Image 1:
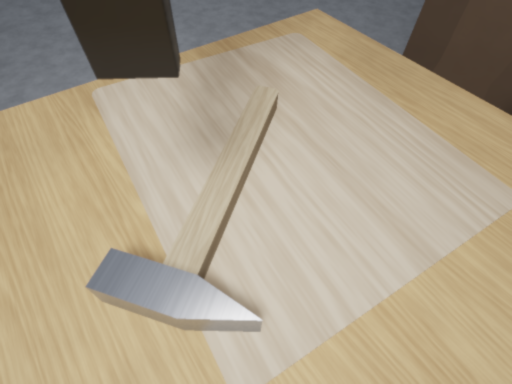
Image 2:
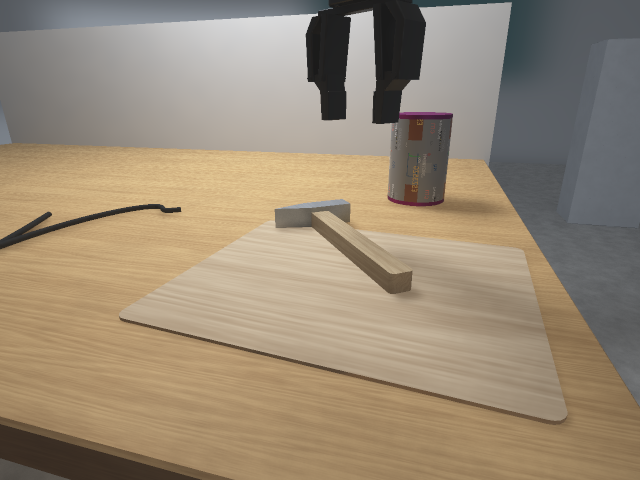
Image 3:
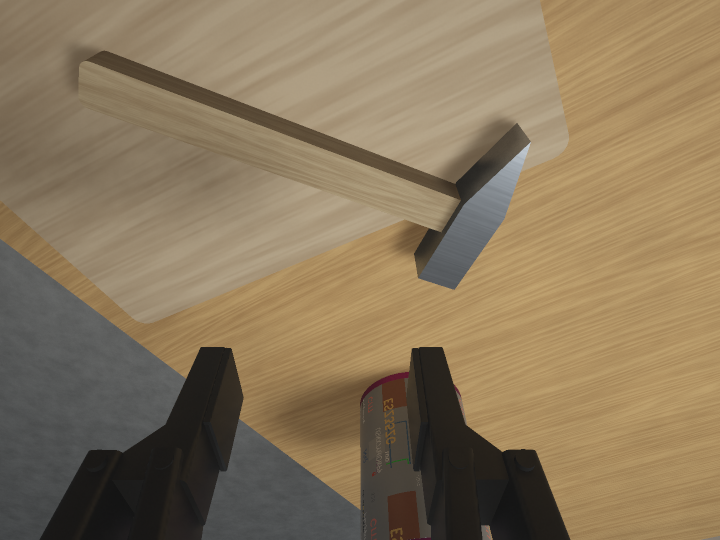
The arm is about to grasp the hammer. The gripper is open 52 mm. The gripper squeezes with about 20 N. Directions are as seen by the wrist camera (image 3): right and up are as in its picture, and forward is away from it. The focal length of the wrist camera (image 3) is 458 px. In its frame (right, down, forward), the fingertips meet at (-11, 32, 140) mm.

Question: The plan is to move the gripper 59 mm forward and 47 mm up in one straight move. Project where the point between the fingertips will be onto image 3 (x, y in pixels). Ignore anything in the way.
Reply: (333, 234)

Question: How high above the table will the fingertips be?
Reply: 36 mm

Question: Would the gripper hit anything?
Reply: No.
